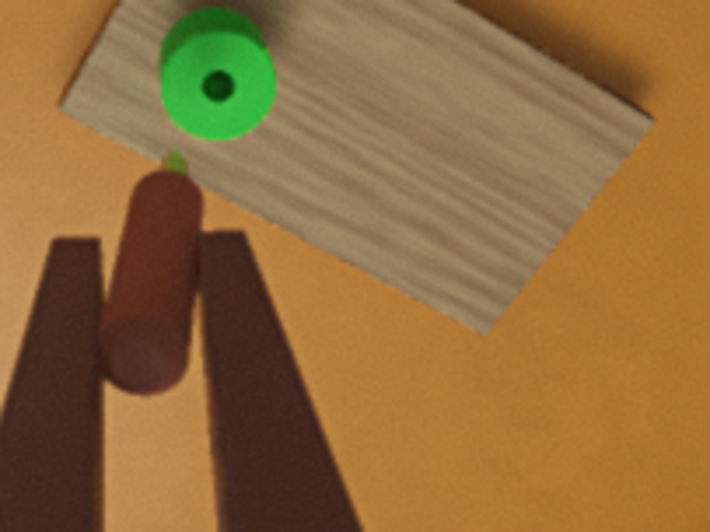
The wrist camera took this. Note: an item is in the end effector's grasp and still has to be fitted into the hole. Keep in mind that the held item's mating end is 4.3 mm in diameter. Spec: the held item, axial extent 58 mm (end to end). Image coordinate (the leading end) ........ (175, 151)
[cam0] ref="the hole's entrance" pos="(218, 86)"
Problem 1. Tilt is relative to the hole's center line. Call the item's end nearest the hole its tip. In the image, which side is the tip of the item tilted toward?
Right

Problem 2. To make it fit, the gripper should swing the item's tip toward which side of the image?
Left

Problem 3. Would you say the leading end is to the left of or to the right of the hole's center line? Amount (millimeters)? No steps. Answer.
Left, 7.6 mm

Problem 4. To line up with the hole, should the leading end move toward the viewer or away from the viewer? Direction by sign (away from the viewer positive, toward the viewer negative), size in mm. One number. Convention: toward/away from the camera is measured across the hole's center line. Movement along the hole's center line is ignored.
-5.8

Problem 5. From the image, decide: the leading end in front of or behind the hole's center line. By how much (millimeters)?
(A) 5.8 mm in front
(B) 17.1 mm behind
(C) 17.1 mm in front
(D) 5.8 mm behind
D

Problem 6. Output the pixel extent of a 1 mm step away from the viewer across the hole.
6.5

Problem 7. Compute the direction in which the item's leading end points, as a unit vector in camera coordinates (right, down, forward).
[0.09, -0.42, 0.90]

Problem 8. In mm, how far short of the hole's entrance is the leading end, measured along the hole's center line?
7.8 mm

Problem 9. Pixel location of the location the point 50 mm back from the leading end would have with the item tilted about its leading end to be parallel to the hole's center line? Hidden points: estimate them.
(195, 328)

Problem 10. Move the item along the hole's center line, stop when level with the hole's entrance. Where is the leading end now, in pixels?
(173, 132)
